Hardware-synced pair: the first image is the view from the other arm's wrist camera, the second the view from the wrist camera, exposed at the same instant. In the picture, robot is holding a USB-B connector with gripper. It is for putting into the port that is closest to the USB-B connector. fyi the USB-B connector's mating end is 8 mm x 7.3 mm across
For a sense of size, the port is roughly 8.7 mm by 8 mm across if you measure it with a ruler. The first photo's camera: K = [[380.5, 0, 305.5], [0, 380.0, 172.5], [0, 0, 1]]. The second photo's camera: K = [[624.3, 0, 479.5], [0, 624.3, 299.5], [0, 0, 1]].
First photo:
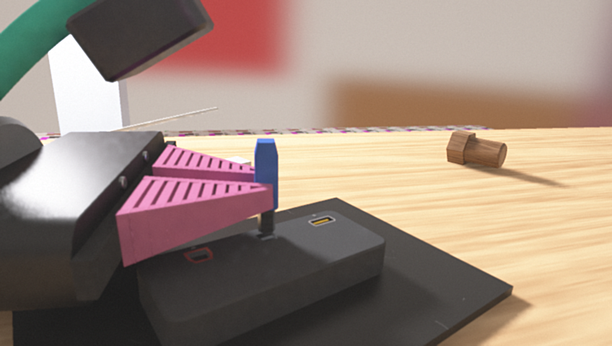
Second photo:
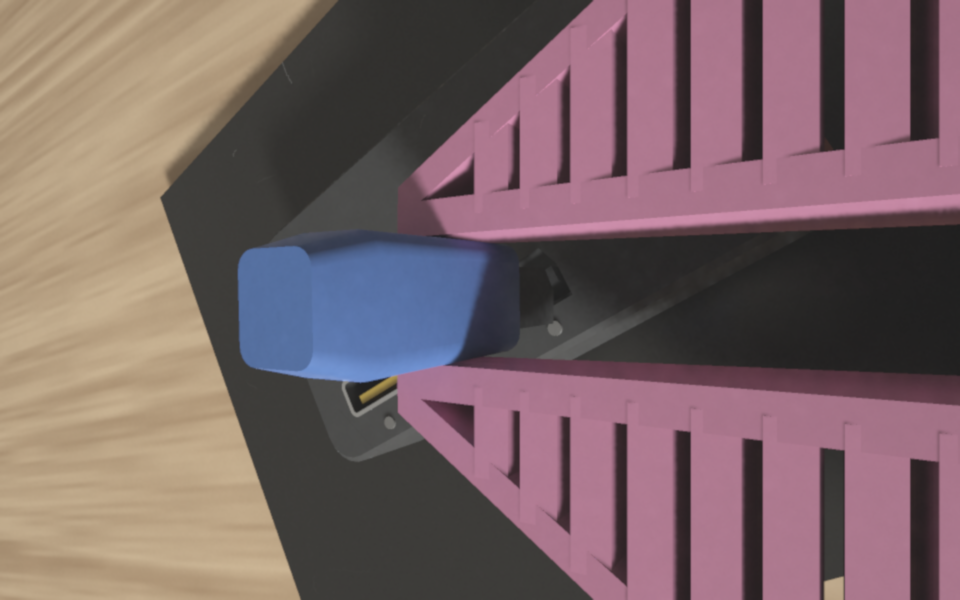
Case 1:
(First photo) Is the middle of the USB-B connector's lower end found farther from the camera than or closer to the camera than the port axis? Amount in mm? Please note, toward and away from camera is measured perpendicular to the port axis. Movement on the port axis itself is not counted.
Farther, 1.5 mm

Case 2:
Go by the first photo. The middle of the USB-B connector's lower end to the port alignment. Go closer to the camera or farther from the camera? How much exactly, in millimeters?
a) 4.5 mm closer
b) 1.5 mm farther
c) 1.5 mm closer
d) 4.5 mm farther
c

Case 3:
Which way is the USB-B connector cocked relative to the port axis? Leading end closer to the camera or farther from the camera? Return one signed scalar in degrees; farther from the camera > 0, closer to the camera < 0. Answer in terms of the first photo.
-0.5

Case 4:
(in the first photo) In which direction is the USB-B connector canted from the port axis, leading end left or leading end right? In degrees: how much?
Right, 1.6 degrees

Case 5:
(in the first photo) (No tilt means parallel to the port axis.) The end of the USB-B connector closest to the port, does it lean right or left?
It leans right.

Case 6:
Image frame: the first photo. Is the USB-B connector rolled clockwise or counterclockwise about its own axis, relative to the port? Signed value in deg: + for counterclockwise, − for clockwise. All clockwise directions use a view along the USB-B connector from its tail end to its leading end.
-28.6

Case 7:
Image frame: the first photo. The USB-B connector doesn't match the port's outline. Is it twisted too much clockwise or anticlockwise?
clockwise
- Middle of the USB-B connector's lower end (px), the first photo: [266, 229]
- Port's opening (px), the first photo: [267, 236]
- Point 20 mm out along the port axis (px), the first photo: [268, 196]
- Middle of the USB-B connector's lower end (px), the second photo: [526, 295]
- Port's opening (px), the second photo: [533, 284]
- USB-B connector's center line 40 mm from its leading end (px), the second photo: [302, 307]
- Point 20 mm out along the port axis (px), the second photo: [452, 283]
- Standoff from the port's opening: 2.9 mm
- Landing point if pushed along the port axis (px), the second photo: [536, 295]
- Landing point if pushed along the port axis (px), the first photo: [266, 234]

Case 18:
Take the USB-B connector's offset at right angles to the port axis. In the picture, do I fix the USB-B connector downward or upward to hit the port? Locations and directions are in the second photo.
Fix it upward in the picture.

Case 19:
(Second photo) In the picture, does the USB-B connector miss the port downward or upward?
It misses downward in the picture.

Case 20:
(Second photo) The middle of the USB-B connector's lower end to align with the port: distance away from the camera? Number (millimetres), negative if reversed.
+0.3

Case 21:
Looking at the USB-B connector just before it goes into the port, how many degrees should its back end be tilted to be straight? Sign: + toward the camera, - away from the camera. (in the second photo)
-1.6°
